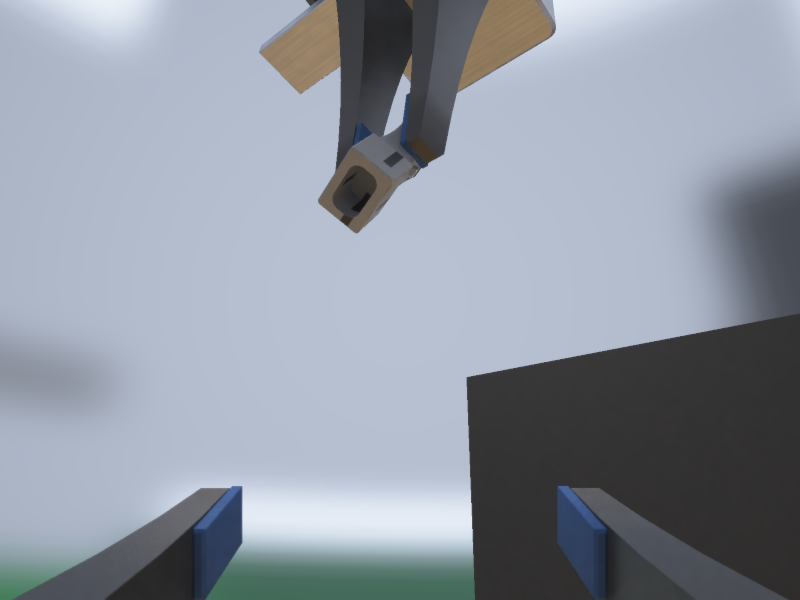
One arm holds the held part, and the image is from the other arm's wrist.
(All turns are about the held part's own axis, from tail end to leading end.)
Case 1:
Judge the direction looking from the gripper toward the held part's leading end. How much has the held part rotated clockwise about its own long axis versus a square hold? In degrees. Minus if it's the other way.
23.0
